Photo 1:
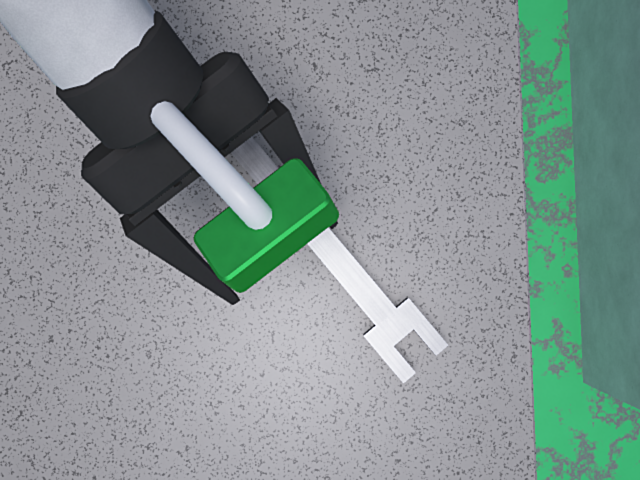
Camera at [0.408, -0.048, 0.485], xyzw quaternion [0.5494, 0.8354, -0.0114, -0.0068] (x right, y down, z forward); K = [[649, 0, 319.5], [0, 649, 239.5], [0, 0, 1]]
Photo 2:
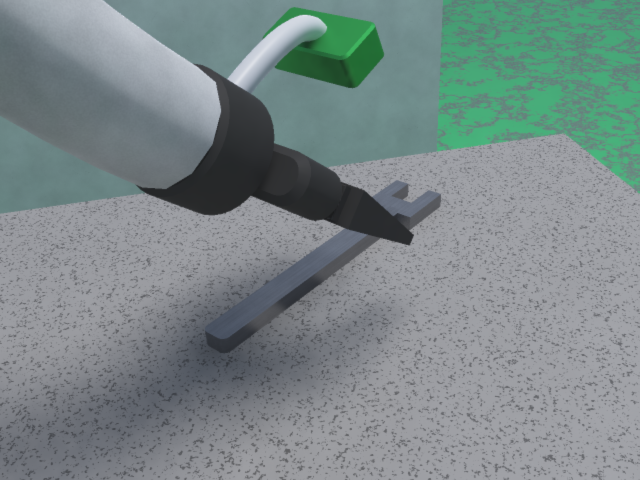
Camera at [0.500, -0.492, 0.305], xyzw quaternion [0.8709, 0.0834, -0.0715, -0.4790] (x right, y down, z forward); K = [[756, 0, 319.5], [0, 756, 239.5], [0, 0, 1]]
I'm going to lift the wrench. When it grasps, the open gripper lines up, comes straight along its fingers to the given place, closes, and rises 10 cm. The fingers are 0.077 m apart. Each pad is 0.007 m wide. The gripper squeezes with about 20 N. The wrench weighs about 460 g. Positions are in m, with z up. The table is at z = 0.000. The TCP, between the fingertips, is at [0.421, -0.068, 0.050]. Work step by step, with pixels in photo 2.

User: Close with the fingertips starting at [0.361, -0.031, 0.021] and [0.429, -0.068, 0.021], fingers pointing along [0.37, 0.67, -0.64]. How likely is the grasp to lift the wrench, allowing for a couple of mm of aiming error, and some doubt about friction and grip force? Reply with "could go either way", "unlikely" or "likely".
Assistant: Open fingertips: [287, 222] and [370, 256]
Their height above the table: 0.021 m
Way in: clear.
Between the pads: nothing. They close 0.008 m to the side of it.
Answer: unlikely
